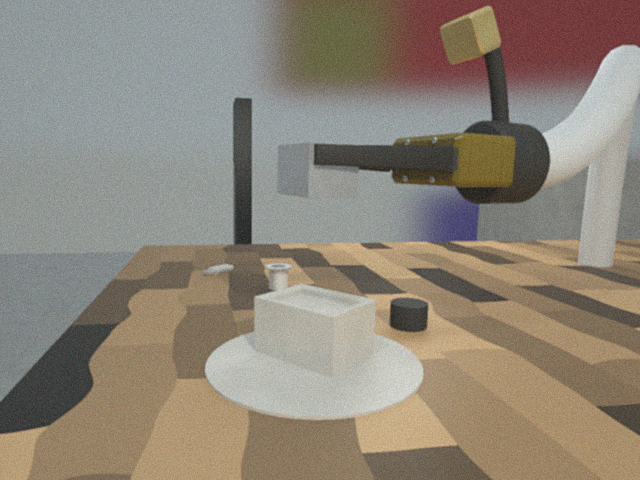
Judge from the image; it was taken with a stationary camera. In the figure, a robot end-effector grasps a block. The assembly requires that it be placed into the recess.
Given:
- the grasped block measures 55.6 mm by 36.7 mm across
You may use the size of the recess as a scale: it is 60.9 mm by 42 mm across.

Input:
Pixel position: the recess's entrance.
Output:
[315, 298]
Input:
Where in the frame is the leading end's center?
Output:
[315, 195]
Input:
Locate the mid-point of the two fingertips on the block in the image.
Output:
[296, 155]
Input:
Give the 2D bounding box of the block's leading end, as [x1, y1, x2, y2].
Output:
[278, 193, 356, 197]
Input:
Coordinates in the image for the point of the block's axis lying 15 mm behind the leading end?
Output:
[315, 174]
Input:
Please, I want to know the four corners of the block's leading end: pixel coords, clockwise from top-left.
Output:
[278, 193], [321, 193], [356, 197], [308, 197]
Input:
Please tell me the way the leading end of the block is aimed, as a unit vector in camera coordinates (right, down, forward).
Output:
[-0.02, 0.99, 0.15]
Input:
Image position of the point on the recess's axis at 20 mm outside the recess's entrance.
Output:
[315, 272]
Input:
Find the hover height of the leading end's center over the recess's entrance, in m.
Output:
0.078
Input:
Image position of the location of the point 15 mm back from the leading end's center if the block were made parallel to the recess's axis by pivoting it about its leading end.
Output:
[315, 174]
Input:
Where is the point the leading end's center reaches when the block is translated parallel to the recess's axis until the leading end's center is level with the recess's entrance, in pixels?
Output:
[313, 301]
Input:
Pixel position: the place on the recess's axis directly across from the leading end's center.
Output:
[317, 194]
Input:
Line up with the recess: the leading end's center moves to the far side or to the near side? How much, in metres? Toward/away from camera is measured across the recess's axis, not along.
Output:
Can't tell exactly from this view: somewhere between 0.002 m to the near side and 0.011 m to the far side. A closer look or another angle would help.
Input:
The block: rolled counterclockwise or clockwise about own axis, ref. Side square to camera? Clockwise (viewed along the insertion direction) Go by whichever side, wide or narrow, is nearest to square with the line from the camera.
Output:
counterclockwise
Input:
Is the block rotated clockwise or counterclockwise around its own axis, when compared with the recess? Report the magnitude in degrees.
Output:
27° clockwise
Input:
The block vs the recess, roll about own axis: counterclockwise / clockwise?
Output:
clockwise
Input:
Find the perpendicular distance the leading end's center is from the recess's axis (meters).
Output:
0.008
